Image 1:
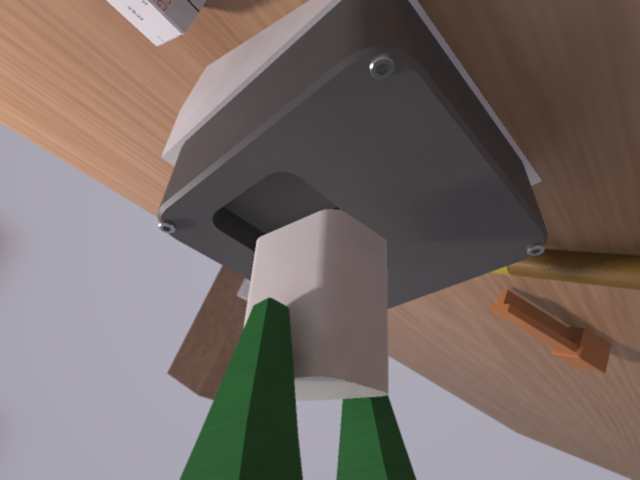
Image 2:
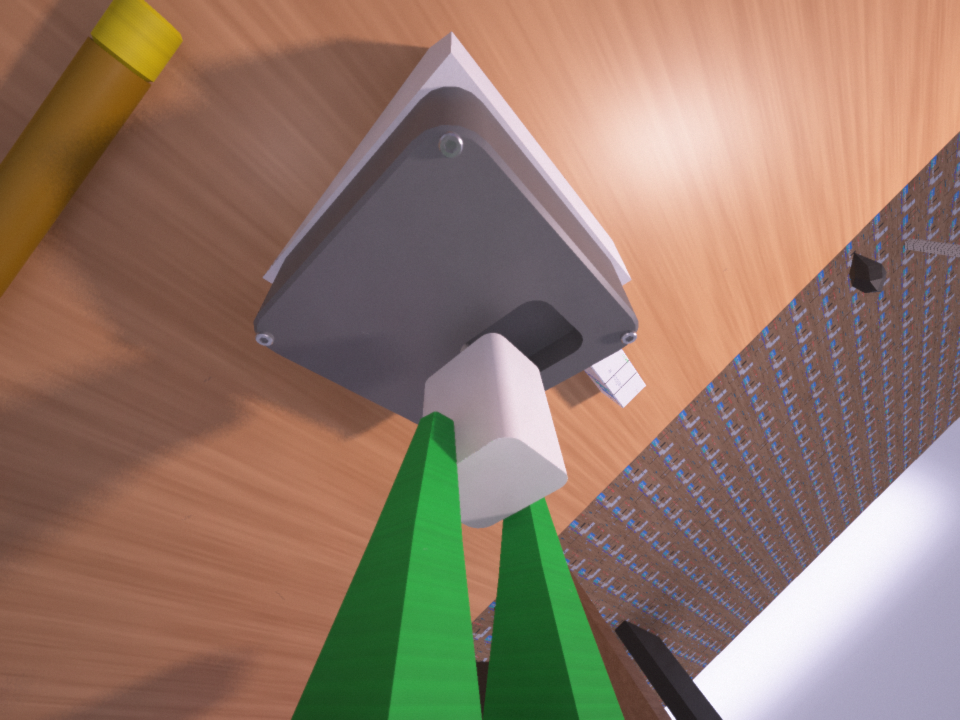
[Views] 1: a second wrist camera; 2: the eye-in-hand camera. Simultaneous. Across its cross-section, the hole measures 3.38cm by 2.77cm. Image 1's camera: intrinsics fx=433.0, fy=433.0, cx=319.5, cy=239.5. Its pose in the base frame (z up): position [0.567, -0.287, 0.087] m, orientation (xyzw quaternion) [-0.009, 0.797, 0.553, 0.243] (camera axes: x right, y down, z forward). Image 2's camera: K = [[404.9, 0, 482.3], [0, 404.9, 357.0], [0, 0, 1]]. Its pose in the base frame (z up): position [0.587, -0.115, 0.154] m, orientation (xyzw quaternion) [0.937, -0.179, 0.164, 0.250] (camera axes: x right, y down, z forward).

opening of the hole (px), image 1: (277, 220)
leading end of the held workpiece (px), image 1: (320, 242)
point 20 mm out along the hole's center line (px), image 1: (269, 279)
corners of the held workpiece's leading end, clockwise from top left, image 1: (249, 241), (334, 204), (393, 244), (310, 271)
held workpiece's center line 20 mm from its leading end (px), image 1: (315, 315)
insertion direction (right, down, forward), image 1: [0.05, -0.79, 0.61]
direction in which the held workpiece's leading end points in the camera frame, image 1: [0.06, -0.88, 0.47]
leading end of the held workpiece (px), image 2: (482, 380)
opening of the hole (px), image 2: (521, 347)
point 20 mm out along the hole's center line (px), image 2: (529, 398)
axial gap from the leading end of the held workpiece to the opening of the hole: 9.9 mm
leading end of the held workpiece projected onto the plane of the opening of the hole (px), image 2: (480, 356)
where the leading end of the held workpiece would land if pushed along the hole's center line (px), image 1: (322, 214)
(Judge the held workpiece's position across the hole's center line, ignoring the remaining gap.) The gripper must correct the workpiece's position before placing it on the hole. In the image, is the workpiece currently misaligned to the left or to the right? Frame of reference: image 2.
To the left
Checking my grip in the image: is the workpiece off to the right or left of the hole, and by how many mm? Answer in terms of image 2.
Left, 13.0 mm
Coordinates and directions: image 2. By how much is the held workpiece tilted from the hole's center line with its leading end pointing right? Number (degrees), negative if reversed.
-2
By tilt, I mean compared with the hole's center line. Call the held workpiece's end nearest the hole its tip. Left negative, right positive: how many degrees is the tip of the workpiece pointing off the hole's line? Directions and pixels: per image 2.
-2°
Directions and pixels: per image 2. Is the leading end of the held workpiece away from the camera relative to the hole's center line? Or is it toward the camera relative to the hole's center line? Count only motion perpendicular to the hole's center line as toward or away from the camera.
away
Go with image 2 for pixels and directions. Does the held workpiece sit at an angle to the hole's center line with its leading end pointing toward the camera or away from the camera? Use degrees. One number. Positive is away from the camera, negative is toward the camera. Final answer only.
9
